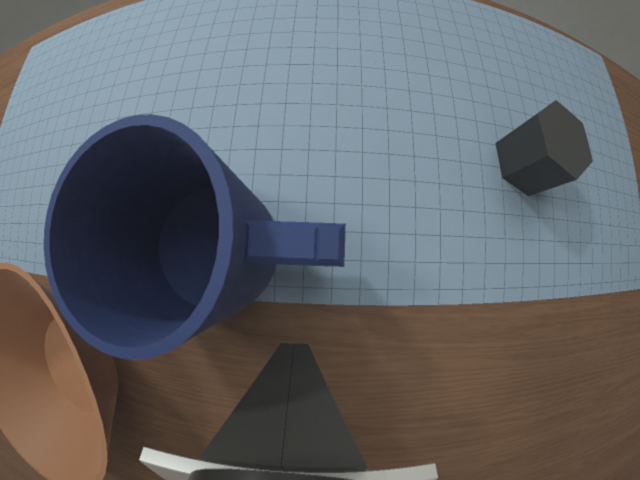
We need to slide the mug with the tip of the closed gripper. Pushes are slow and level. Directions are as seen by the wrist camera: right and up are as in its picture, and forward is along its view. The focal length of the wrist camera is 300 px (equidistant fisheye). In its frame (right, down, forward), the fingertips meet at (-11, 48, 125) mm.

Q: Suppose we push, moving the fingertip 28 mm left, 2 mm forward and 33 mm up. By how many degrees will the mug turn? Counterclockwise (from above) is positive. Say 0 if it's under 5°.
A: 0
